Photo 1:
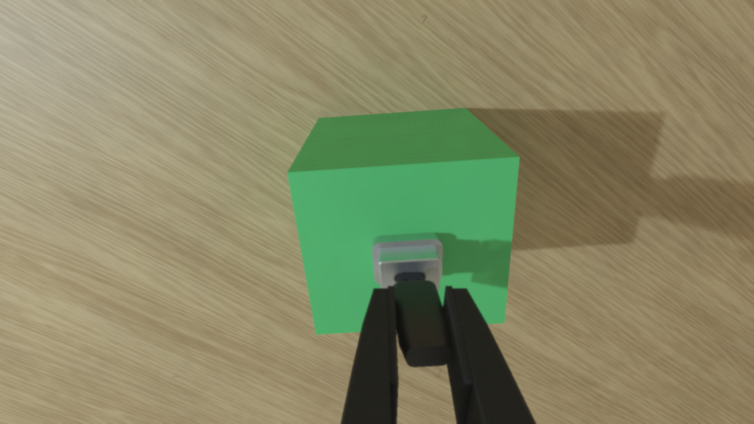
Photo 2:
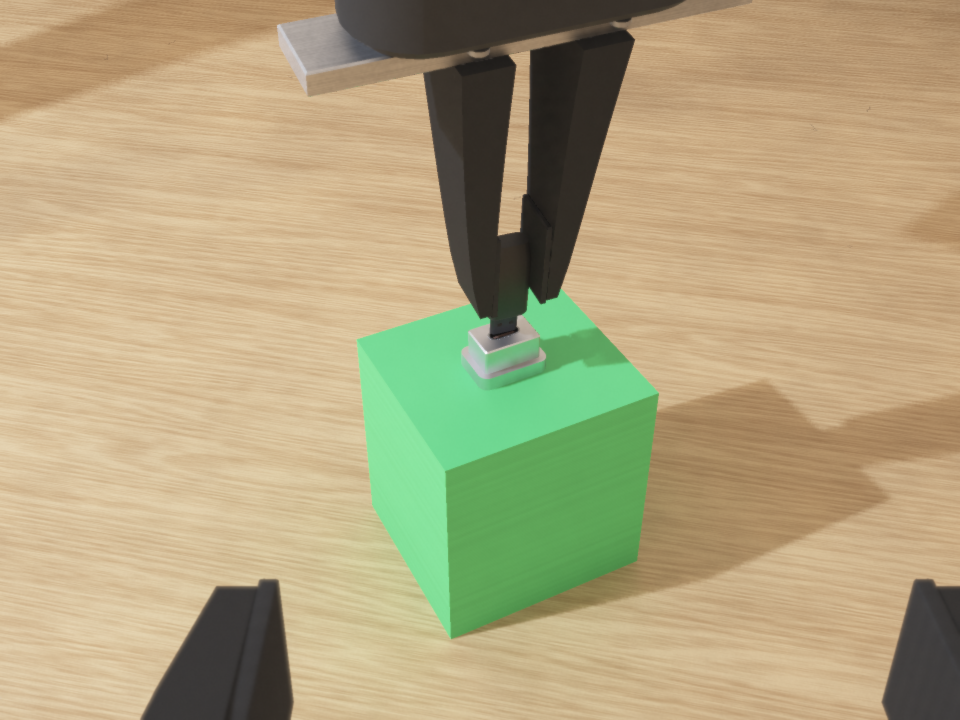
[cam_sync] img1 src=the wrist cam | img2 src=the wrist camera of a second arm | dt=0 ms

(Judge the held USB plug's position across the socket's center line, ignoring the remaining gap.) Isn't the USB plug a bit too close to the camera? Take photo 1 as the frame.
Yes
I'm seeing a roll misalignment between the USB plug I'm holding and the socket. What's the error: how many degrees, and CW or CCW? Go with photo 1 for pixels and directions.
3.8° CW
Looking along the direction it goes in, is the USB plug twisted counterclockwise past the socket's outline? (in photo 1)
No.
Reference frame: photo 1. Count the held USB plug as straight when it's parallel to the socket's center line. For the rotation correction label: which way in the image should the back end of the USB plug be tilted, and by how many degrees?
Left, 2.9°
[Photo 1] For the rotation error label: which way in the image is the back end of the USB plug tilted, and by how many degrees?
Right, 2.9°
